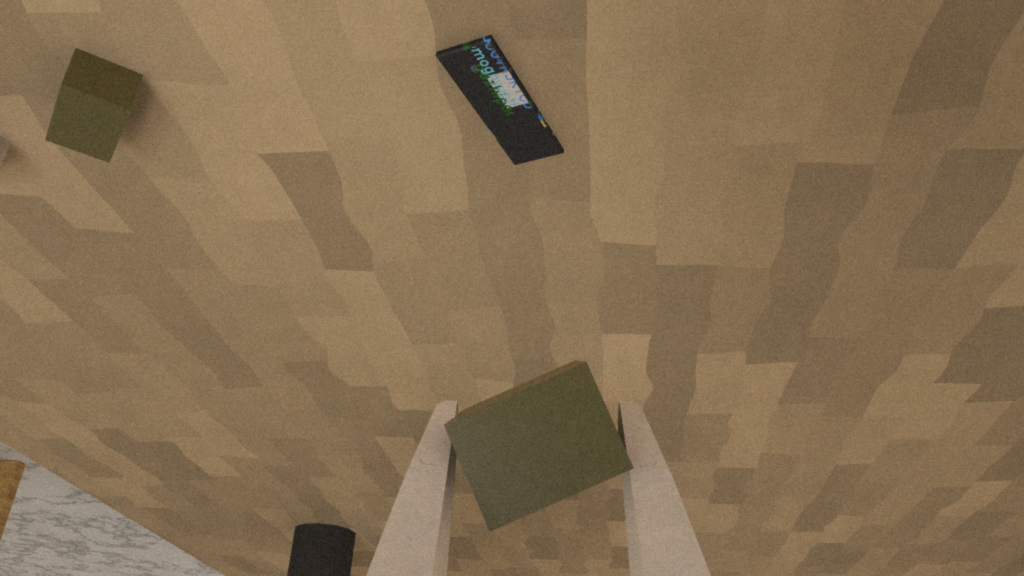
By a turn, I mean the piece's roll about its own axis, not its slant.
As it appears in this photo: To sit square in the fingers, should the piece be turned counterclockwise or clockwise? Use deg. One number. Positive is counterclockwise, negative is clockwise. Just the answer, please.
-24

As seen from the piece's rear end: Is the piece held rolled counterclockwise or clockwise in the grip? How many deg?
Counterclockwise, 24°
